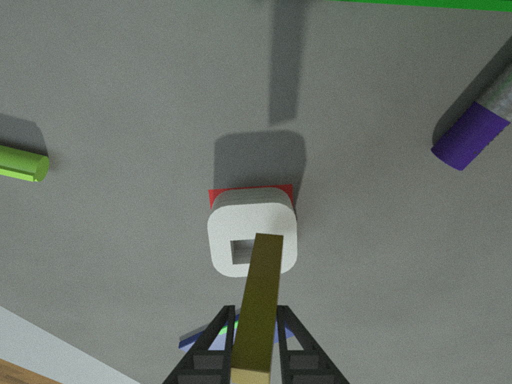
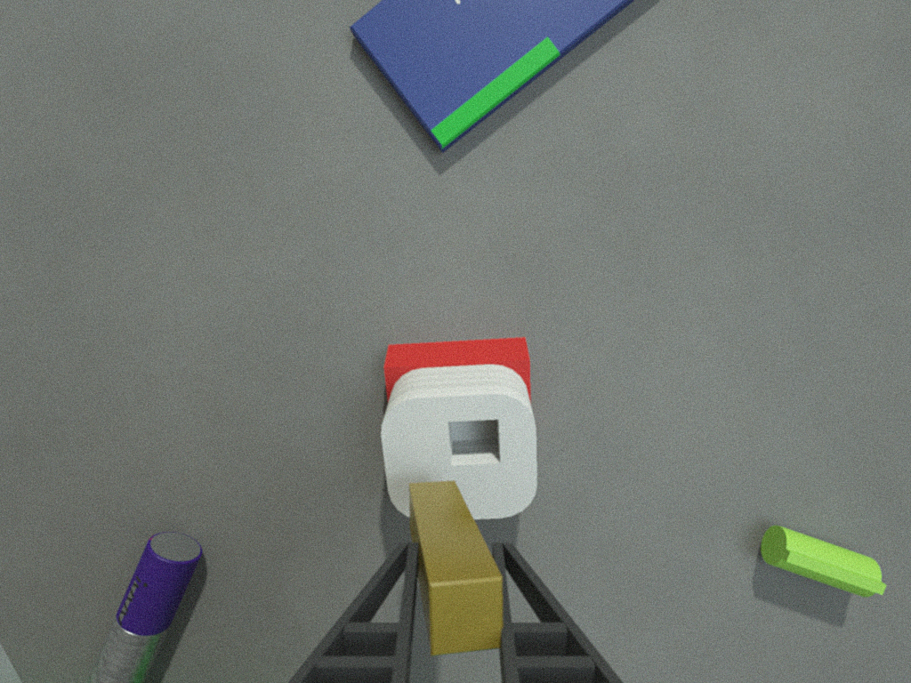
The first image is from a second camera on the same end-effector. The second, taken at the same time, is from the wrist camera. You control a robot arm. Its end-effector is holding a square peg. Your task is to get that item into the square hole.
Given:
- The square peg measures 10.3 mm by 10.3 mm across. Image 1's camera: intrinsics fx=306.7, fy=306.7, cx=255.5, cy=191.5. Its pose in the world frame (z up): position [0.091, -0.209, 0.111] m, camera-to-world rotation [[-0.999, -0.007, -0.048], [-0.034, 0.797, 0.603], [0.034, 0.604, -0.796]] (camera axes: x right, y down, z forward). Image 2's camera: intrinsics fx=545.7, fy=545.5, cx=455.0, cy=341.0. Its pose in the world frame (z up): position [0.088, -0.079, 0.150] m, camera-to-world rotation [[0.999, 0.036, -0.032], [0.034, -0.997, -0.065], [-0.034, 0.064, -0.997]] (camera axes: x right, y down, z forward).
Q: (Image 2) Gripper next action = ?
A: Tilt the square peg's tail end 9° left and 18° away from the camera, pivoting on its tip. Turn it 4° counterclockwise, as seen from its tail end. Shift the square peg 9.3 mm right and 10.3 mm towards the camera. Then guide it straight in.
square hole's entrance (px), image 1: (245,251)
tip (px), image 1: (269,242)
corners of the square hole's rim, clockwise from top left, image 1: (229,240), (258,238), (260,262), (232,264)
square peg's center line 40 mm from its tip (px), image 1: (253,350)
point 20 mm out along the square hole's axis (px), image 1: (244,282)
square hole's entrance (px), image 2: (474,442)
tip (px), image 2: (432,504)
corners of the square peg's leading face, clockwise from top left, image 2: (408,482), (454,479), (455,524), (409,528)
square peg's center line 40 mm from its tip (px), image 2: (459,591)
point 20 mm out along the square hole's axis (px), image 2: (476,494)
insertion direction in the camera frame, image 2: [0.02, -0.34, 0.94]
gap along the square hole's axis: 9.8 mm
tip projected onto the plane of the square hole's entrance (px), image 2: (434,479)
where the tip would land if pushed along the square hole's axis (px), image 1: (268,230)
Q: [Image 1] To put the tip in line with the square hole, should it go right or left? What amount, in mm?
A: left, 9.9 mm
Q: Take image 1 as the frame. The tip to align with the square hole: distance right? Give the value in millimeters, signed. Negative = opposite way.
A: -9.9
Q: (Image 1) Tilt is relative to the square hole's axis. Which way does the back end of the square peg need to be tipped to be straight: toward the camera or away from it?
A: The back end needs to be tipped toward the camera.
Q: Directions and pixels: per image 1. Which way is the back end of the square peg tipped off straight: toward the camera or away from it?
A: The back end is tipped away from the camera.
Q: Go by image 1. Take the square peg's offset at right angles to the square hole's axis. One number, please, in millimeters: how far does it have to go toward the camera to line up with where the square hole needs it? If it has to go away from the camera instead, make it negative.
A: -9.7 mm
